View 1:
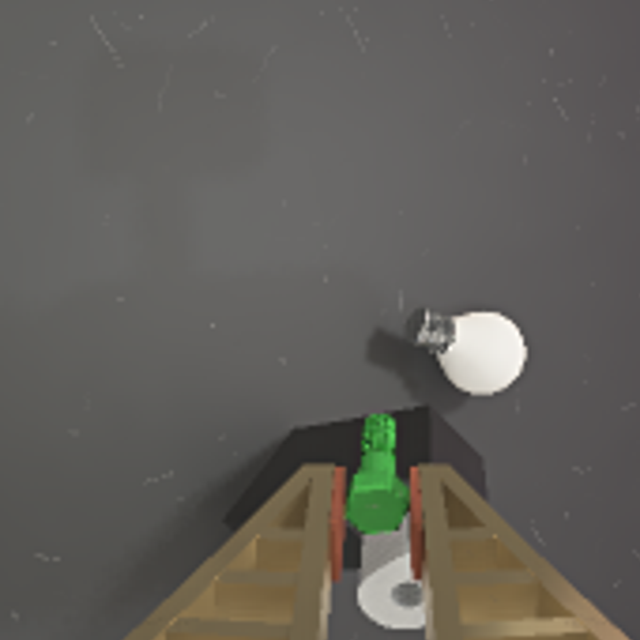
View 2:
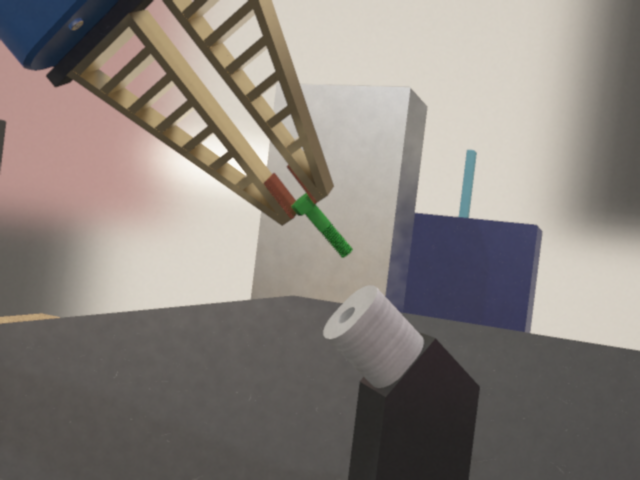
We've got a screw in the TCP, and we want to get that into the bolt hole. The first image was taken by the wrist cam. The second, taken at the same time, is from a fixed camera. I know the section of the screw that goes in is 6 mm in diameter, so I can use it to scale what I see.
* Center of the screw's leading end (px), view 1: x=379, y=427
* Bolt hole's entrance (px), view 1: x=408, y=595
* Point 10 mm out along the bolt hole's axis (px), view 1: x=407, y=627
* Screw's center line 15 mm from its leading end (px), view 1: x=377, y=468
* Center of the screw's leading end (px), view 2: x=347, y=253
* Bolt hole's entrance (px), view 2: x=346, y=315
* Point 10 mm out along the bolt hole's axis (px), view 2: x=326, y=294
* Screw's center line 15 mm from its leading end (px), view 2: x=323, y=224
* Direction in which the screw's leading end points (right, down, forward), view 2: [0.63, 0.74, 0.24]
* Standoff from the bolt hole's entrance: 2 mm
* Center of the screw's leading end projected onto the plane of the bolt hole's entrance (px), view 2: x=350, y=256
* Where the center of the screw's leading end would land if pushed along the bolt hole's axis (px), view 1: x=379, y=422
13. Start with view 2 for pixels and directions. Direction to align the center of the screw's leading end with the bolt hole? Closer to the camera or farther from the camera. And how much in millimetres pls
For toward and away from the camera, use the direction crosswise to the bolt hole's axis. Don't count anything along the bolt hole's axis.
40 mm closer
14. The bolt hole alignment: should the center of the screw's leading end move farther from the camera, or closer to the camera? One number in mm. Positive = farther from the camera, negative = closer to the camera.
-40
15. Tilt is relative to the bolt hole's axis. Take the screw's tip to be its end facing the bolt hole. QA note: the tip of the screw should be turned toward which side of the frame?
Right
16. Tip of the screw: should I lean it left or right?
Right.
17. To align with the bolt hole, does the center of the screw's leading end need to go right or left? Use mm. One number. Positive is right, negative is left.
-15
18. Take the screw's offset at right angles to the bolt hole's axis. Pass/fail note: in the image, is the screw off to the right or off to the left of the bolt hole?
Off to the right
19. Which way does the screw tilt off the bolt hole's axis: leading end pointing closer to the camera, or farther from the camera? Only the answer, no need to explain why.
Closer
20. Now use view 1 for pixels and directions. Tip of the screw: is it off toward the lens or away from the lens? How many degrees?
Away from the lens, 4°
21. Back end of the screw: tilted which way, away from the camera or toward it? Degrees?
Toward the camera, 4°
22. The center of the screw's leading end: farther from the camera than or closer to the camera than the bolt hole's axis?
Closer
